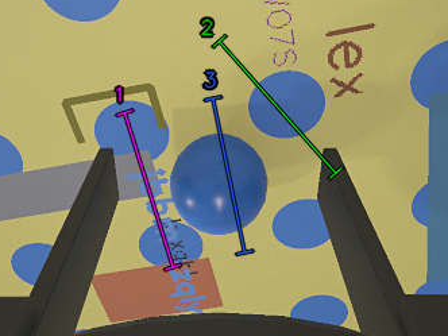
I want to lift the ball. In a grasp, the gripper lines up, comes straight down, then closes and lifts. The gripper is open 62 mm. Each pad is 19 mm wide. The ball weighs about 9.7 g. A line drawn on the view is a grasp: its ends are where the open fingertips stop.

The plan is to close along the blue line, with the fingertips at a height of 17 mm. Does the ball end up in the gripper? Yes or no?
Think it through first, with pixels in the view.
Open fingertips: (212, 98) and (244, 252)
Way in: clear.
The fingers overlap it by 15 mm from their tips.
Width at the pads: 30 mm
Once gripped, the pads press on it about 10° from head-on.
Weight: about 9.7 g
Center of mass: (218, 182), 4 mm horizontally from the middle of where it's gripped
The pads can hold that.
Answer: Yes
